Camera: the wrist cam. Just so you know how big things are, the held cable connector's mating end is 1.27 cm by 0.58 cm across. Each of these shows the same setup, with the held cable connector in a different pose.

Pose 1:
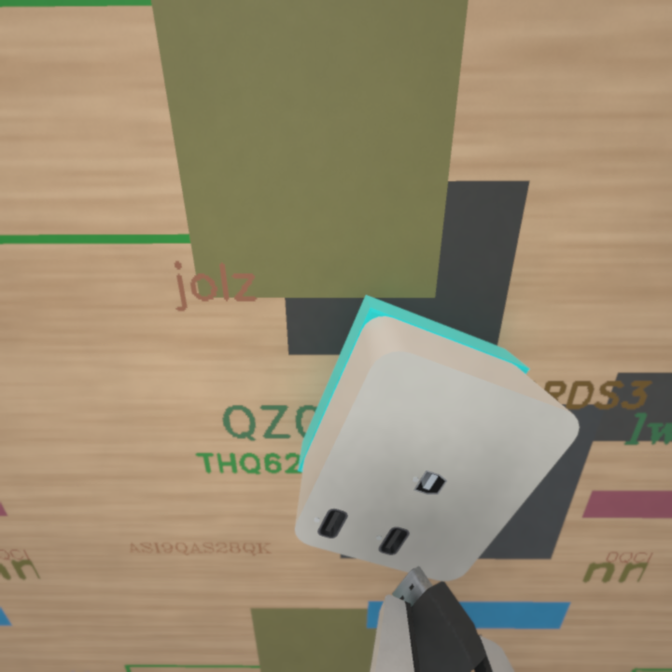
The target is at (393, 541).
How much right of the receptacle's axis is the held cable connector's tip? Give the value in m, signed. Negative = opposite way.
0.0017
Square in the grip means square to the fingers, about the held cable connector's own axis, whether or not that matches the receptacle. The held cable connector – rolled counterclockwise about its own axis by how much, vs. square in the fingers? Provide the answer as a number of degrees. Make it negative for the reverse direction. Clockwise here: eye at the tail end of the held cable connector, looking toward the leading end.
-15.0
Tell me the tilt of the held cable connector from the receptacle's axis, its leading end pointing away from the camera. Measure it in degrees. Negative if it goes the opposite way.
-18.9
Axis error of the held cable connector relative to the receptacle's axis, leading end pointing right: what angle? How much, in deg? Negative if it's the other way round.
-26.7

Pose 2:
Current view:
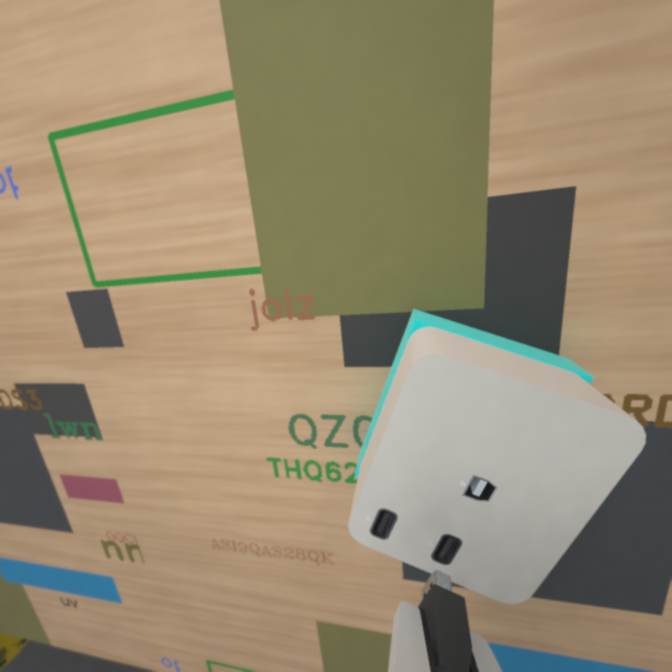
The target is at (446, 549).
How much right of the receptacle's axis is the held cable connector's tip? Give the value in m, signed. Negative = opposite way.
-0.0048
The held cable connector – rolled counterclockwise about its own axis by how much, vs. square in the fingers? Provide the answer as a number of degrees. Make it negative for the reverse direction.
0.0
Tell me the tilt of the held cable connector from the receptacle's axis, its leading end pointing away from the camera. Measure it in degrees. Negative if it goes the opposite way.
-1.7
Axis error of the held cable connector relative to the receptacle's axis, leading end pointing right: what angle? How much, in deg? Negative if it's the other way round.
0.9

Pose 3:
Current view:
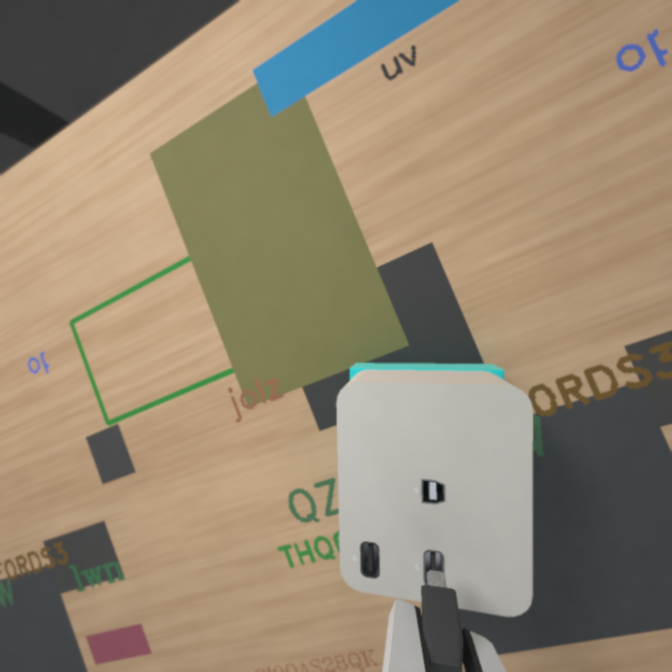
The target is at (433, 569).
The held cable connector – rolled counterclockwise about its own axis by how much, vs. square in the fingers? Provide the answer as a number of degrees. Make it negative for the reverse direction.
23.4
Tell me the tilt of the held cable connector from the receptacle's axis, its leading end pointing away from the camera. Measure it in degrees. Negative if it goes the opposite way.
-13.6

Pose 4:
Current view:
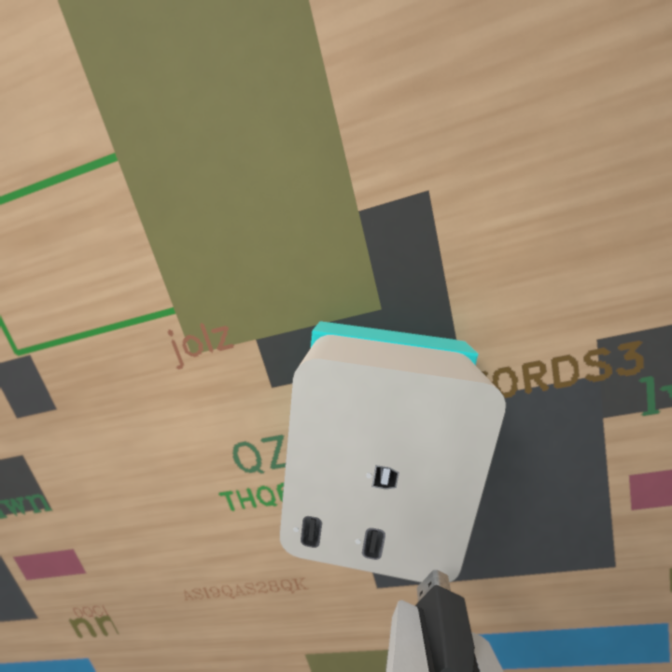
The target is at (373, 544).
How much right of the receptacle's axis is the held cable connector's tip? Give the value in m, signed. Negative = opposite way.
0.0191
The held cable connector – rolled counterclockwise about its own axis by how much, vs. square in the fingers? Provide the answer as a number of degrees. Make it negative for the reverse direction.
-6.8
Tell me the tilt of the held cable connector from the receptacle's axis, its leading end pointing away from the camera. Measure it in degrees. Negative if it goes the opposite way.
-5.8
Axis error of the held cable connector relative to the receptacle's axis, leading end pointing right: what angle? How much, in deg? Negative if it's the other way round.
2.9

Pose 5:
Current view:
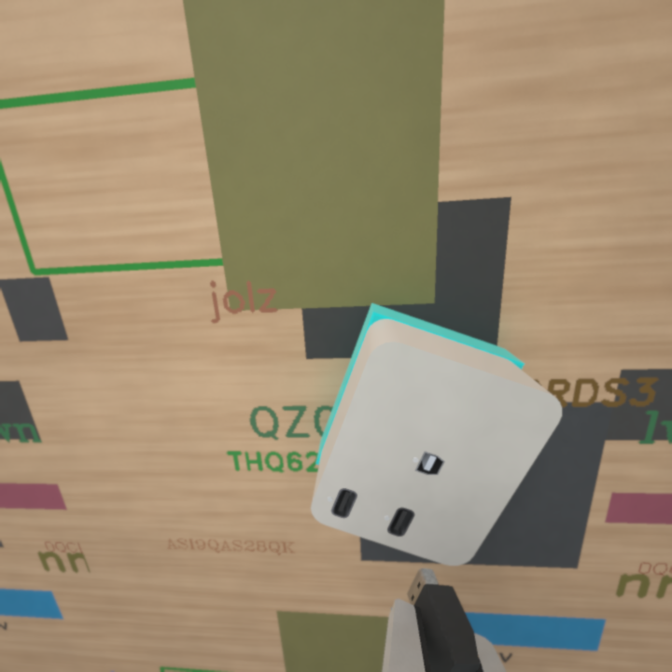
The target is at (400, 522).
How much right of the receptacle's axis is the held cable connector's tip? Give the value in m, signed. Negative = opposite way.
0.0035
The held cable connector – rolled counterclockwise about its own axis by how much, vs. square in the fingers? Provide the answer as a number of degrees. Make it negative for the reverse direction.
0.9
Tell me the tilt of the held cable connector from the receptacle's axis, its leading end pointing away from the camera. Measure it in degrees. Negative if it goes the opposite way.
-3.0
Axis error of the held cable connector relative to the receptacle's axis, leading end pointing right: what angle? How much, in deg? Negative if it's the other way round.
-12.3

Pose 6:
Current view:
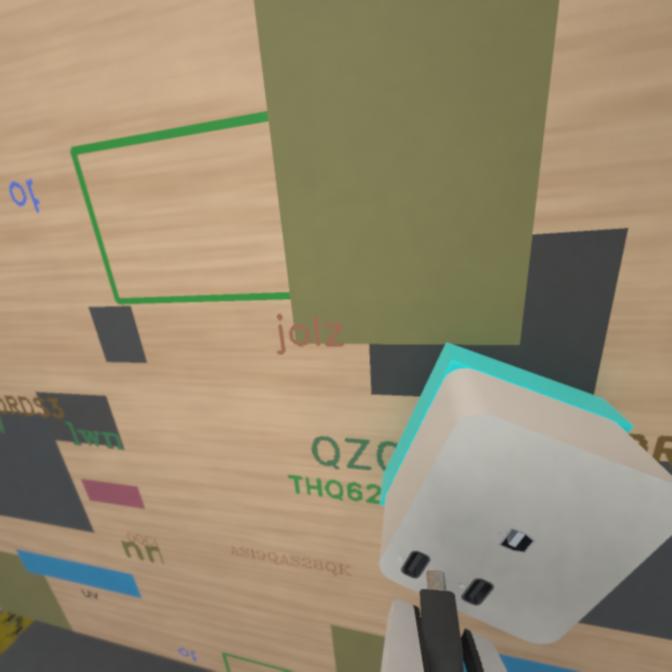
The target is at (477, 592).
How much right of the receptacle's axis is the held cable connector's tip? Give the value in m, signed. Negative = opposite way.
-0.0131
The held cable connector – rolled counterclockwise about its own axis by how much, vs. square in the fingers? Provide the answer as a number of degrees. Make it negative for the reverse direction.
27.2
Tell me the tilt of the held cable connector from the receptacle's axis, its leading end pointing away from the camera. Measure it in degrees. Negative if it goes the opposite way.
-7.0
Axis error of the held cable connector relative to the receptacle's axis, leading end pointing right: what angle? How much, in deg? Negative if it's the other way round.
-1.0

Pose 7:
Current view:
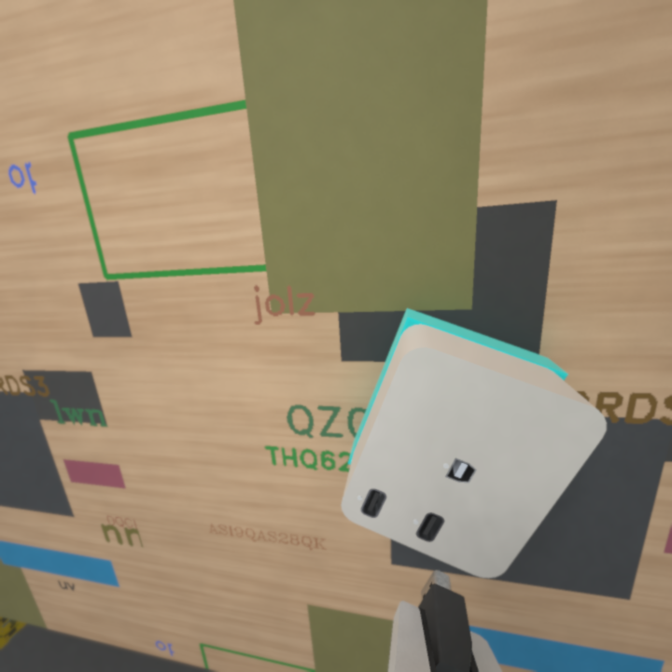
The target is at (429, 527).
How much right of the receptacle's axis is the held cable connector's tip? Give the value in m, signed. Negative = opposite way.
0.0000
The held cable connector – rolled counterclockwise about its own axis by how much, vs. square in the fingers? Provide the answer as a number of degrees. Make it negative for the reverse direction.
0.0
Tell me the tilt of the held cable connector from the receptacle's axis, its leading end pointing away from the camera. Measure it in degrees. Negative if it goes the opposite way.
0.0
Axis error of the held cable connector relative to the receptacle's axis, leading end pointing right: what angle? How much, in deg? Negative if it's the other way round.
0.0

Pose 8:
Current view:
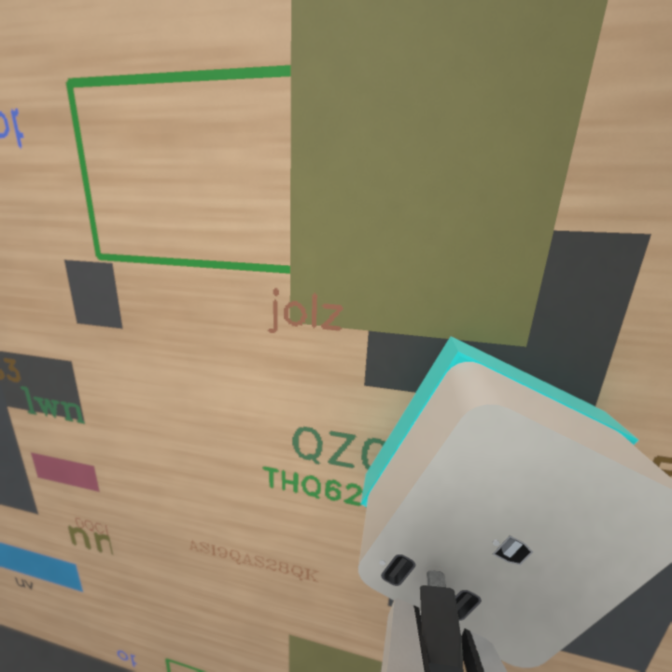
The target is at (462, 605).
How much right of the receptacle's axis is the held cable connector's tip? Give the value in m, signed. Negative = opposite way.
-0.0074
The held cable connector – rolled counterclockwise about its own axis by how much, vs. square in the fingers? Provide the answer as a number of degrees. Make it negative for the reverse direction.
26.5
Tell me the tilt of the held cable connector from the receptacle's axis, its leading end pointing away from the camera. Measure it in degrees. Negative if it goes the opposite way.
0.0
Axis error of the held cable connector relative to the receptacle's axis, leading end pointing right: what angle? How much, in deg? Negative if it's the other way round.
0.0
